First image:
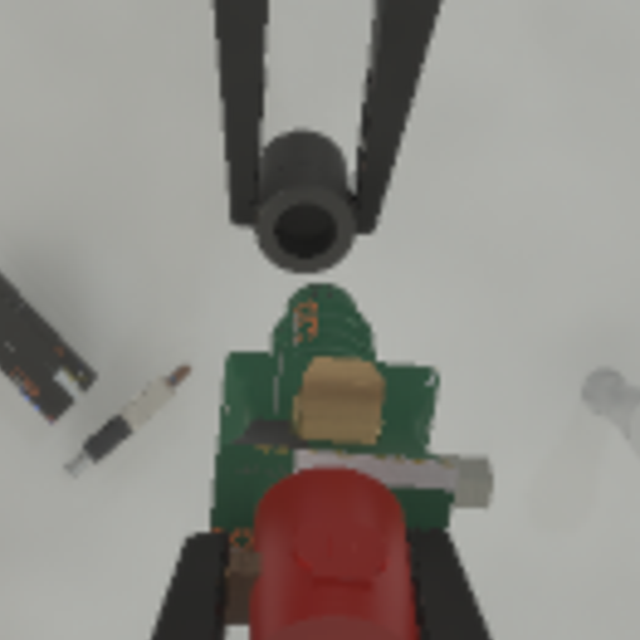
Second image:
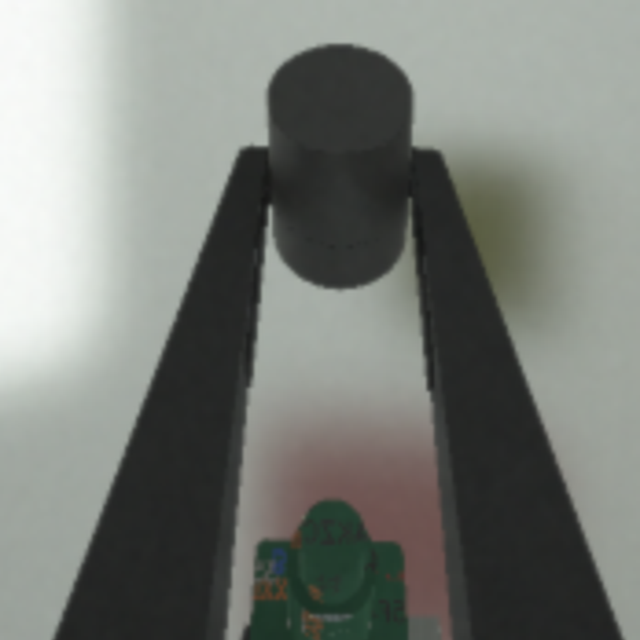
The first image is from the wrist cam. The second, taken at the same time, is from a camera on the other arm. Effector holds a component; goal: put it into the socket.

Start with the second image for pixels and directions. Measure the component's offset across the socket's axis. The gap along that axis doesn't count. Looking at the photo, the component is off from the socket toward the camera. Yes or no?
Yes
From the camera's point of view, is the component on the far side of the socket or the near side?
The near side
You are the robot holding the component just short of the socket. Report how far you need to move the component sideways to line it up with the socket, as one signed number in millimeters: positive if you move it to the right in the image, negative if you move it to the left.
+1.3 mm
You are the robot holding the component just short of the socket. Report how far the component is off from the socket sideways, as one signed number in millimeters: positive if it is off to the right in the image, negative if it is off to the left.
-1.3 mm
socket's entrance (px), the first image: (305, 231)
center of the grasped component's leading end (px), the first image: (321, 312)
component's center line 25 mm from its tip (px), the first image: (324, 397)
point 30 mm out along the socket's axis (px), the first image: (310, 298)
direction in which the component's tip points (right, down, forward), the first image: [0.01, -0.38, 0.92]
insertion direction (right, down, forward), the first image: [-0.02, -0.37, 0.93]
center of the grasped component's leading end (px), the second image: (333, 536)
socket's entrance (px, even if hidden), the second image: (339, 227)
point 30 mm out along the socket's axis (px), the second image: (339, 330)
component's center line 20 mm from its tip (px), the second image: (330, 585)
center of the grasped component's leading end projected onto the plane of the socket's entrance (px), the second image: (332, 328)
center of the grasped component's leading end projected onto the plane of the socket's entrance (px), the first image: (308, 160)
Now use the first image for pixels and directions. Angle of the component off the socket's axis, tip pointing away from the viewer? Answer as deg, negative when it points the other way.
0
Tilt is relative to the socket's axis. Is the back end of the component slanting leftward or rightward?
It slants leftward.
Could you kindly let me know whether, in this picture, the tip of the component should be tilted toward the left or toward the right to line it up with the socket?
The tip should be tilted toward the left.
